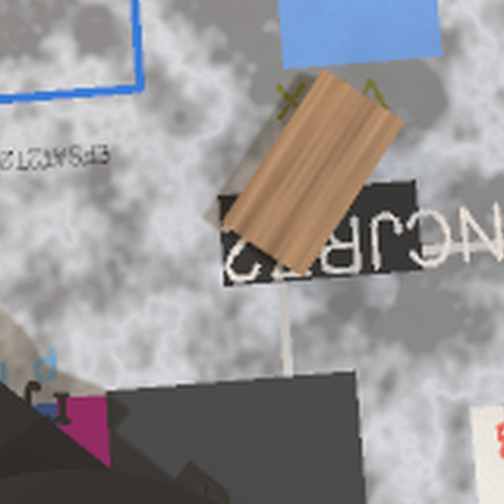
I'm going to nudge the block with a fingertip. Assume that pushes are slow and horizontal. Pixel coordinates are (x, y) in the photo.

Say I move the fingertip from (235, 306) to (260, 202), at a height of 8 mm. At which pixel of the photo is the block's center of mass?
(313, 173)

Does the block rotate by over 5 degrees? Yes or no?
Yes
